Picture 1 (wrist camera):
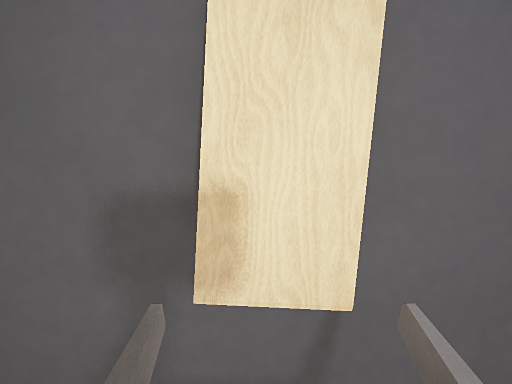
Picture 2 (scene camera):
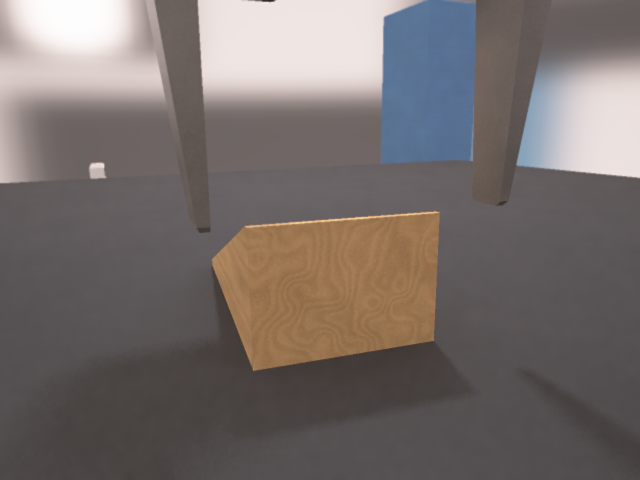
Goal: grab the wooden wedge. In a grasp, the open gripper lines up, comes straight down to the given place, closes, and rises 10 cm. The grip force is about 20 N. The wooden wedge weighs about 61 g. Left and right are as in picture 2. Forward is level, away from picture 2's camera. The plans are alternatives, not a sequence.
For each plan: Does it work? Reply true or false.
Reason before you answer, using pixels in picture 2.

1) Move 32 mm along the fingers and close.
Open fingertips: (215, 360) and (477, 311)
Their height above the table: 6 mm
Way in: clear.
The fingers overlap it by 31 mm from their tips.
Width at the pads: 51 mm
Once gripped, the pads press on it head-on.
Weight: about 61 g
Center of mass: (309, 272), 35 mm horizontally from the middle of where it's gripped
The pads can hold that.
Answer: true

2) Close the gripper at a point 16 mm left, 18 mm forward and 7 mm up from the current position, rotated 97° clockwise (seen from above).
Open fingertips: (275, 166) and (340, 196)
Their height above the table: 46 mm
Way in: clear.
Between the pads: nothing. They close 9 mm short of it.
Answer: false
